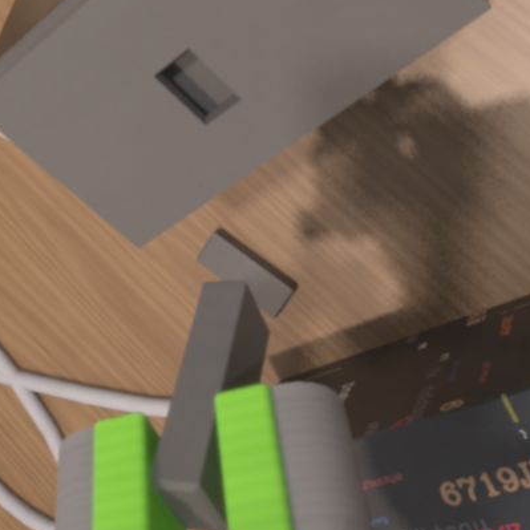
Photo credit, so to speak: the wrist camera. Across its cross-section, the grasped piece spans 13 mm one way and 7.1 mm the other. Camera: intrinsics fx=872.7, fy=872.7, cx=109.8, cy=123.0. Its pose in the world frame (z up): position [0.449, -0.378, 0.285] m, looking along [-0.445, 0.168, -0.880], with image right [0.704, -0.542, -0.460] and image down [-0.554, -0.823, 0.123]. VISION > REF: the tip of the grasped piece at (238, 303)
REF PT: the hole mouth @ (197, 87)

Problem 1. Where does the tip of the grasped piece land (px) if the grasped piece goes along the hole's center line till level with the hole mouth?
(233, 161)

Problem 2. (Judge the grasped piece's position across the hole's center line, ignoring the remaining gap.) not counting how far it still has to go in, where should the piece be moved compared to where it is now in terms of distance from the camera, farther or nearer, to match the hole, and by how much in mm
nearer, 17.1 mm

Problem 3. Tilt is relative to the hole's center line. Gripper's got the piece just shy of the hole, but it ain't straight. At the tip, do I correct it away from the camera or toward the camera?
Away

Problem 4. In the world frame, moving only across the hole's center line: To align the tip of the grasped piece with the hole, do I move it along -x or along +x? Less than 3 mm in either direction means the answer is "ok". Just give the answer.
+x

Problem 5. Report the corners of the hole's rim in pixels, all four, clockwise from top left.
(153, 76), (188, 48), (241, 99), (206, 125)

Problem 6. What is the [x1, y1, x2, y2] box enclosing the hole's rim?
[153, 48, 241, 125]

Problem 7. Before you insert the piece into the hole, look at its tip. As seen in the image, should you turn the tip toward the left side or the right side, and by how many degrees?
The left side, 12 degrees

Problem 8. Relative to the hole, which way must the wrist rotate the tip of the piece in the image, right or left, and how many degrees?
Left, 12 degrees

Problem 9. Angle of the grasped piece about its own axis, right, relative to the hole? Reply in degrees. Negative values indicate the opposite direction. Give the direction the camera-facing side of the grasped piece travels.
23

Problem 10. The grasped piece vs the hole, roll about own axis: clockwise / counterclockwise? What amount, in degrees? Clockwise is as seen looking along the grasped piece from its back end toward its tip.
clockwise, 23°

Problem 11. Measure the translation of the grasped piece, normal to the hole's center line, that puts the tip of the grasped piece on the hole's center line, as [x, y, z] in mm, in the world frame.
[6.1, 14.6, 9.3]

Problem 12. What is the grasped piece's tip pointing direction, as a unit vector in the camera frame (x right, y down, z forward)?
[0.29, -0.67, 0.68]

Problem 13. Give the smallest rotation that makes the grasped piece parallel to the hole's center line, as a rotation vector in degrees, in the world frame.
[1, 13, 9]

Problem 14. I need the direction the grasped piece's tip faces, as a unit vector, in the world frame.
[0.28, 0.51, -0.82]

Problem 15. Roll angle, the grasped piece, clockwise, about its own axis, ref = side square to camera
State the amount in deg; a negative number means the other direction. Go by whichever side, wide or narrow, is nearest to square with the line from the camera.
-26

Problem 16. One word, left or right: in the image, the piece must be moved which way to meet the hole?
left

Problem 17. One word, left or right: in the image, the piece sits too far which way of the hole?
right
